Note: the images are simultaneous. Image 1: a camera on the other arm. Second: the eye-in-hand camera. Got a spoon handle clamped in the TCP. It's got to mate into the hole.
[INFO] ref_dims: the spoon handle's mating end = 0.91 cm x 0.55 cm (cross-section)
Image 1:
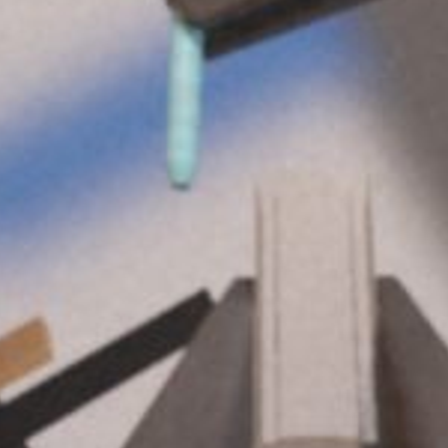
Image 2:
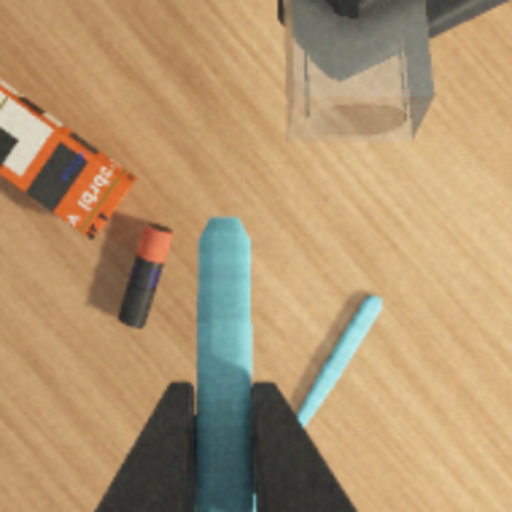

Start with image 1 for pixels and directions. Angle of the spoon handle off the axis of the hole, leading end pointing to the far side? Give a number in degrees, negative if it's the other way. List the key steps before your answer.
Leading end at [180, 186]
20 mm back along its center line: [184, 84]
If it were straight, that would be at [184, 84]
The difference has a component of 0.0 px to the near side
At about 2.34 px/mm, that's 0.0 / 2.34 = 0.0 mm
Its back end leans asin(0.0 / 20) = 0° that way
Final answer: 0

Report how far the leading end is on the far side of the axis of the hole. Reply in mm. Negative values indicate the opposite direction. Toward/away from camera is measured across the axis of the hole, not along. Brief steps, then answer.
Image 1: leading end at [180, 186], hole at [312, 192]
Image 2: leading end at [224, 219], hole at [356, 120]
Let g be the gap along the axis, d the offset away from image 1's camera, and s the offset to the right in image 1
s ≈ -21.4 mm
In image 1 it looks 1.3 mm out along the axis: 0.95 g - 0.33 d - 0.03 s = 1.3
In image 2 it looks -23.7 mm across the axis (right is positive): -1.0 d + 0.08 s = -23.7
Solving: g = 8.3 mm, d = 22.0 mm
Final answer: 22.0
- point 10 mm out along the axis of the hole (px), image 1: [310, 131]
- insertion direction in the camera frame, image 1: [-0.01, 0.88, -0.47]
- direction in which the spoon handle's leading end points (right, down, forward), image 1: [-0.01, 0.88, -0.47]
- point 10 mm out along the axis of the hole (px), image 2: [360, 181]
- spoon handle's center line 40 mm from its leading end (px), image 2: [223, 459]
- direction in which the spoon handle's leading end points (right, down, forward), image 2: [0.04, -0.92, 0.38]
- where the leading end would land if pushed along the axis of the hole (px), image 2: [224, 175]
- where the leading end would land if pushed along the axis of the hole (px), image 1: [178, 233]
